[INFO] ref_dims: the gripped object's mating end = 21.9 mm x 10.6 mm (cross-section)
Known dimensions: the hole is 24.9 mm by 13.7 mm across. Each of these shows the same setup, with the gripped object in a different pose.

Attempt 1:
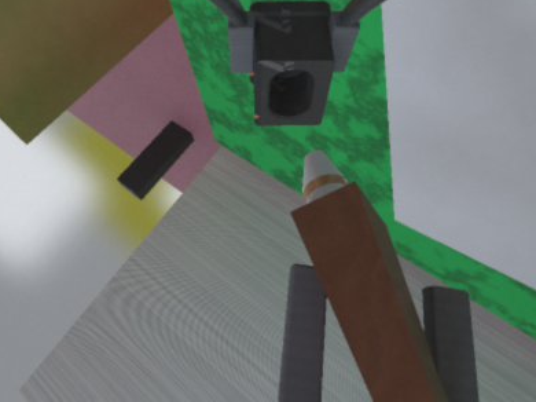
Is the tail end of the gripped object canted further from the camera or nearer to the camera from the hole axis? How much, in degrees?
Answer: Nearer, 9 degrees
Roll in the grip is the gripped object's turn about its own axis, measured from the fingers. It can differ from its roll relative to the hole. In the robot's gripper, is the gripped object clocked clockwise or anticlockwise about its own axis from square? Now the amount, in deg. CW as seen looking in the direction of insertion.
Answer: Anticlockwise, 31 degrees
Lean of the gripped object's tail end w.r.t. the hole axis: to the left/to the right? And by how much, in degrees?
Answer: Right, 12 degrees
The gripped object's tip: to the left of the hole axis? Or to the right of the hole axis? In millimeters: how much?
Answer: Right, 5.9 mm

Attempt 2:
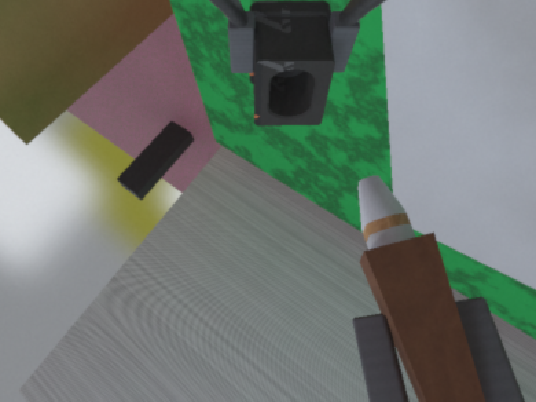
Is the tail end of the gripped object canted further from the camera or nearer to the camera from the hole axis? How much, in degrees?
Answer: Further, 10 degrees
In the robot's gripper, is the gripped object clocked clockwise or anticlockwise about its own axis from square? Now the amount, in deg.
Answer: Clockwise, 11 degrees
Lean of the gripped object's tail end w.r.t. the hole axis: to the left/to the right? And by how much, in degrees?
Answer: Right, 10 degrees
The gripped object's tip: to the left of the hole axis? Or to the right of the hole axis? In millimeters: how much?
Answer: Right, 18.6 mm

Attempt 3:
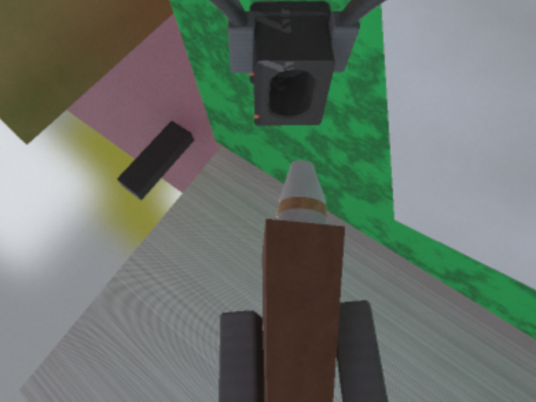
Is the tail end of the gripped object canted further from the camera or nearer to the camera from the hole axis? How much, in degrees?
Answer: Further, 1 degree
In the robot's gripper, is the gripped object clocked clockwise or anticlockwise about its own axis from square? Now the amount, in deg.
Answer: Clockwise, 16 degrees
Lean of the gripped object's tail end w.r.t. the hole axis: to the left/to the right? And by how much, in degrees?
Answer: Left, 6 degrees
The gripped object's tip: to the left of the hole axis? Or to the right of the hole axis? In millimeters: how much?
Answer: Right, 0.8 mm

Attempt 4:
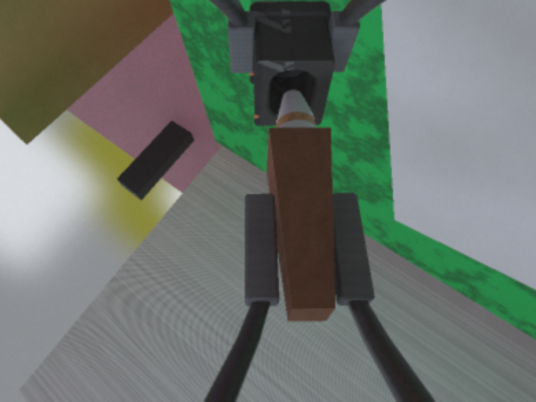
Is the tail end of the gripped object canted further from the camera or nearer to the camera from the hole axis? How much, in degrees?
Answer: 0 degrees
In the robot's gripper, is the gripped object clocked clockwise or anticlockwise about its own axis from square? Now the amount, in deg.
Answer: 0 degrees
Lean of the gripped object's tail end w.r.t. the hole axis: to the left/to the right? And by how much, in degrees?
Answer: 0 degrees
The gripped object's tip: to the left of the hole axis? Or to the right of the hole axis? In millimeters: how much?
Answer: 0.0 mm

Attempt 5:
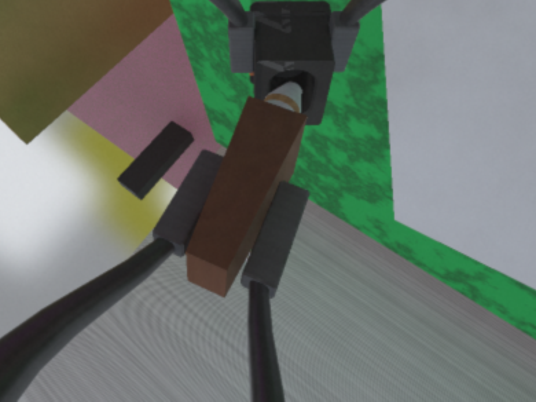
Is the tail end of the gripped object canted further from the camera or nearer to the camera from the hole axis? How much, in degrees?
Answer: Nearer, 13 degrees
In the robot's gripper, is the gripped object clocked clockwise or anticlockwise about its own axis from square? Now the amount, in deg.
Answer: Anticlockwise, 2 degrees
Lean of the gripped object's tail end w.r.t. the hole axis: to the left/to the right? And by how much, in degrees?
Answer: Left, 21 degrees

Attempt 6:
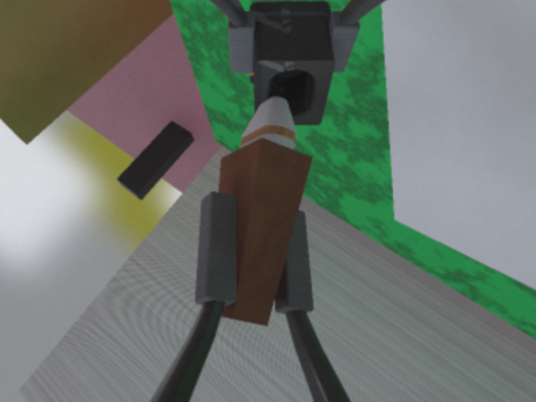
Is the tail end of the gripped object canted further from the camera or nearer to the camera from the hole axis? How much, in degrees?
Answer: Further, 8 degrees
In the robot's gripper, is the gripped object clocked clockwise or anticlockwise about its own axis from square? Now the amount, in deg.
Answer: Anticlockwise, 1 degree
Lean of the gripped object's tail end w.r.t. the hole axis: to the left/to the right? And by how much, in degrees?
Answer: Left, 12 degrees
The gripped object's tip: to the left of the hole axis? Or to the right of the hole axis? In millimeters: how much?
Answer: Left, 5.8 mm

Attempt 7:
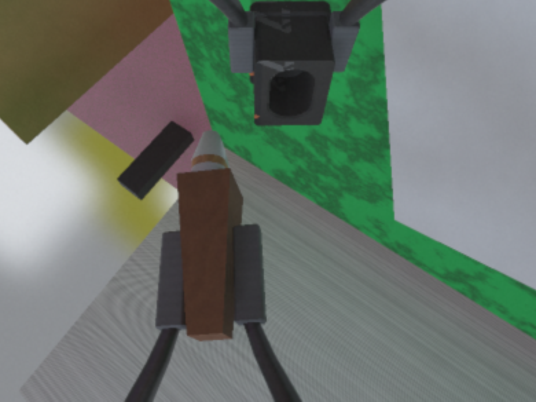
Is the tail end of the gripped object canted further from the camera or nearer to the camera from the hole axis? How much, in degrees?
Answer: Further, 2 degrees
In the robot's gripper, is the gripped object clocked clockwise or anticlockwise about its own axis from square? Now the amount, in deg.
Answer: 0 degrees
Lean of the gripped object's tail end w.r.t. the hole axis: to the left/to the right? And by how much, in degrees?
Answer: Right, 2 degrees
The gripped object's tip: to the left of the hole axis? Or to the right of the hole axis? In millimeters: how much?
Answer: Left, 26.1 mm

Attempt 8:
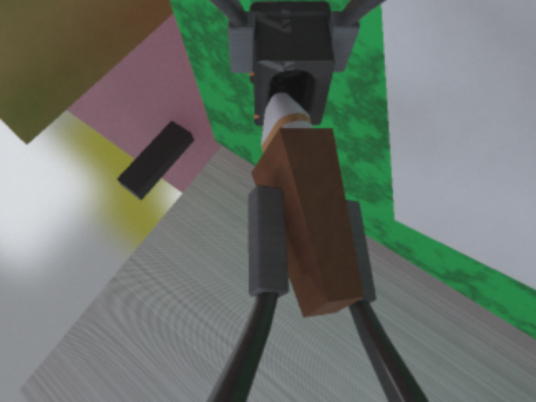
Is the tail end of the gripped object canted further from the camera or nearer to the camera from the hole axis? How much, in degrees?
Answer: Further, 1 degree
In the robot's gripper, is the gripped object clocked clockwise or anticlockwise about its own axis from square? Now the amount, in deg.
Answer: Anticlockwise, 5 degrees
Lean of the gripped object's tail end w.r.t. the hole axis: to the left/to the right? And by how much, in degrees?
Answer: Right, 10 degrees
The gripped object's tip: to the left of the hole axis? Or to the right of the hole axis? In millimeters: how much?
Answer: Left, 4.7 mm
